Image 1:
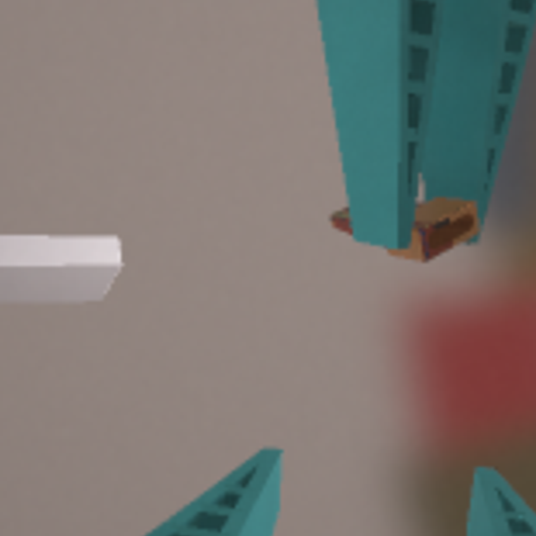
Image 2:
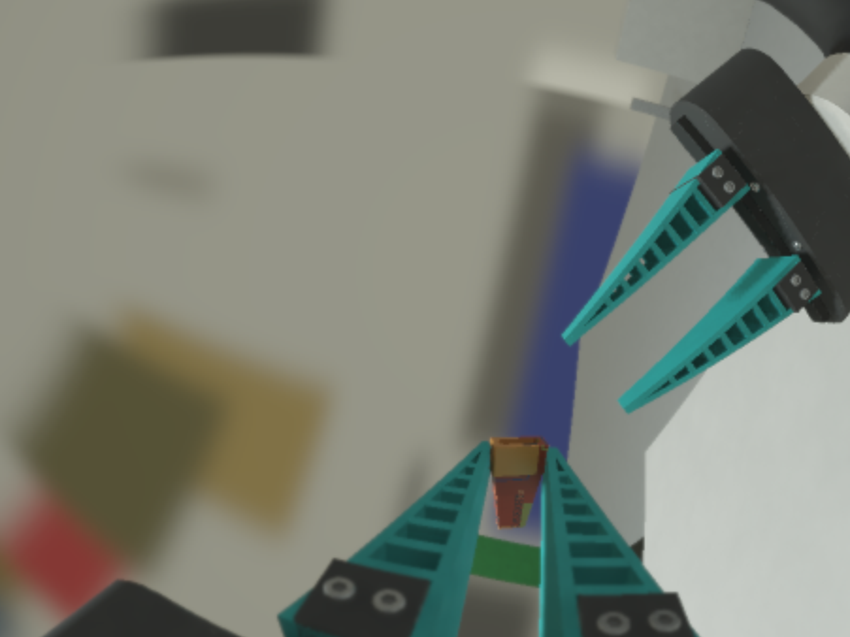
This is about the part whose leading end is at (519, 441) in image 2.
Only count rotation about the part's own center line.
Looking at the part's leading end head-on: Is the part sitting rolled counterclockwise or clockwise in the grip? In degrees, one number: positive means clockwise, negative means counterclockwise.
-18
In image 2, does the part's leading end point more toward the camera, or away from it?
Toward
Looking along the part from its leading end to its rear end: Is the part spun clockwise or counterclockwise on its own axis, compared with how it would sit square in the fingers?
Counterclockwise
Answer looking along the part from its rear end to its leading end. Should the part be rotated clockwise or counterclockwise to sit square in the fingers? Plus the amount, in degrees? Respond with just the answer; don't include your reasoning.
18° counterclockwise
